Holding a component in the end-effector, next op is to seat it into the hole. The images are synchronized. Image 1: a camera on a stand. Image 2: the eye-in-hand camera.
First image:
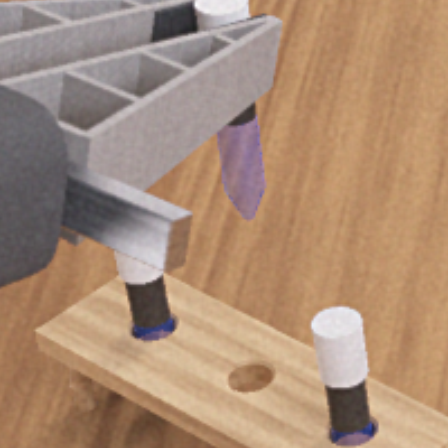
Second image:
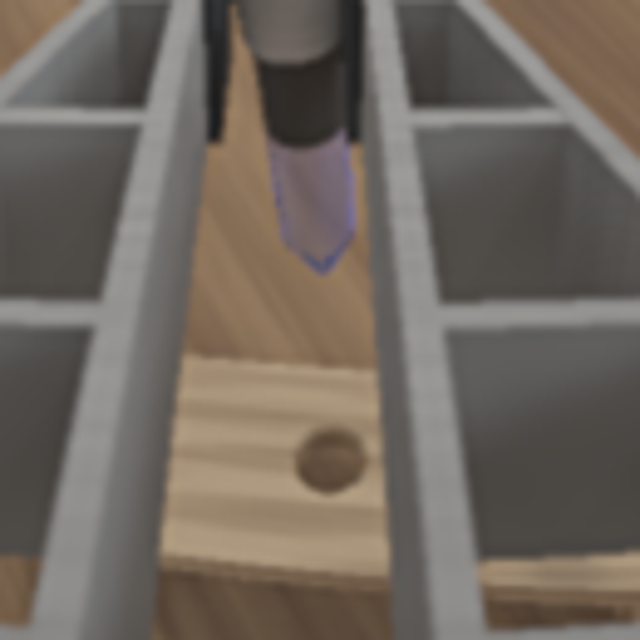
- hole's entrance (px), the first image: [249, 375]
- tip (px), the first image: [248, 217]
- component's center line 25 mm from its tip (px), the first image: [236, 119]
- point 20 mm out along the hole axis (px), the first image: [237, 306]
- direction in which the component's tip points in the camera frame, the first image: [0.00, 0.81, 0.59]
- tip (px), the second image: [323, 267]
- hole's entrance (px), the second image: [329, 460]
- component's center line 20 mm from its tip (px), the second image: [309, 158]
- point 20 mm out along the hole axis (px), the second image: [316, 393]
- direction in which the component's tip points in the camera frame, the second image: [0.09, 0.75, 0.65]
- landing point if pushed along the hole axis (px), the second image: [349, 430]
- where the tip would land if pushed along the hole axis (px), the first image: [273, 367]
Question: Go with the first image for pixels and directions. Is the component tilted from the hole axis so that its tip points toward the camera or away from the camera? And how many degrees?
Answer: 1° toward
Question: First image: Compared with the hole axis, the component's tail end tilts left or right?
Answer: right
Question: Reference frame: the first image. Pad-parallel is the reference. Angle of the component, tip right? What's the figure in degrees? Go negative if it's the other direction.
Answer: 5
